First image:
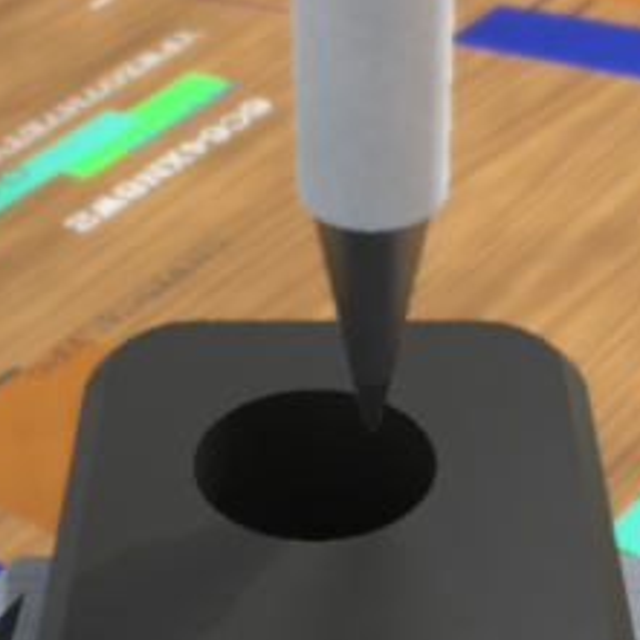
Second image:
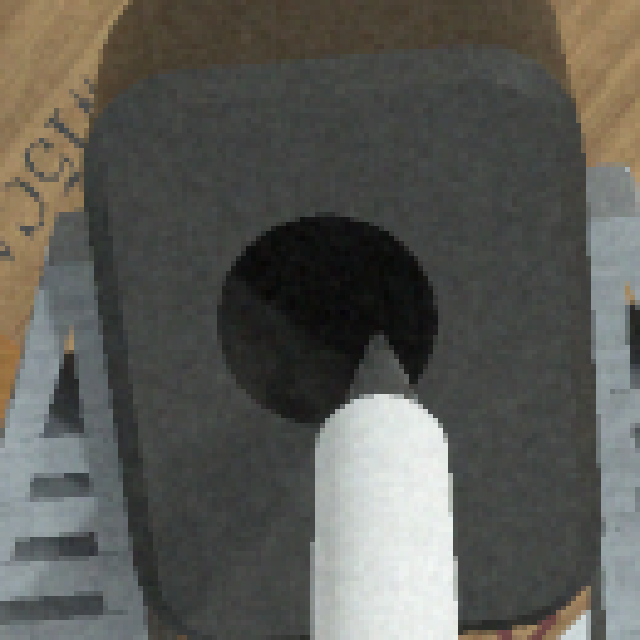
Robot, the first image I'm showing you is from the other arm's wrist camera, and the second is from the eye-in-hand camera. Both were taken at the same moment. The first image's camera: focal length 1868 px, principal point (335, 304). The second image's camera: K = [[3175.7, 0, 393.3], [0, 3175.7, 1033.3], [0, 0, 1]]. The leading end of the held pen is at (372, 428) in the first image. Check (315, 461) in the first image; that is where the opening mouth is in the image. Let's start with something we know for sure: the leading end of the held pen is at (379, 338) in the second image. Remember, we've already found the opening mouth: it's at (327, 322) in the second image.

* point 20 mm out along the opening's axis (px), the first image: (313, 181)
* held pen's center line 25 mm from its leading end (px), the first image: (372, 70)
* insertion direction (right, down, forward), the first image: [0.00, 0.83, 0.55]
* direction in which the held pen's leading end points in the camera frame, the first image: [0.01, 0.80, 0.60]
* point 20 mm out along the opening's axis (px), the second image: (327, 439)
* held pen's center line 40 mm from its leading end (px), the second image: (385, 632)
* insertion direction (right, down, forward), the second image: [-0.02, -0.55, 0.83]
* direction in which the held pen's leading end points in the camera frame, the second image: [-0.01, -0.60, 0.80]
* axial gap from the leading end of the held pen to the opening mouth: 2.9 mm
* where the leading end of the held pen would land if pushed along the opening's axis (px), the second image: (378, 323)
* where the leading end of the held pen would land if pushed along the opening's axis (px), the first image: (371, 464)
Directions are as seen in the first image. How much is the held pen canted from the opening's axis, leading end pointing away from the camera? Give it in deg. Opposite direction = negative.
3
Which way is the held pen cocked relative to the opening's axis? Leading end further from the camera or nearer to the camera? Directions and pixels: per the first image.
further
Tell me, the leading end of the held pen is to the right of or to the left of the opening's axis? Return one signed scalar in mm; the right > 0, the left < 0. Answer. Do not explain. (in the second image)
3.5
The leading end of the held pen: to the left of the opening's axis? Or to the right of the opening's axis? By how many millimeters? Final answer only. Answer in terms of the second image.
right, 3.5 mm
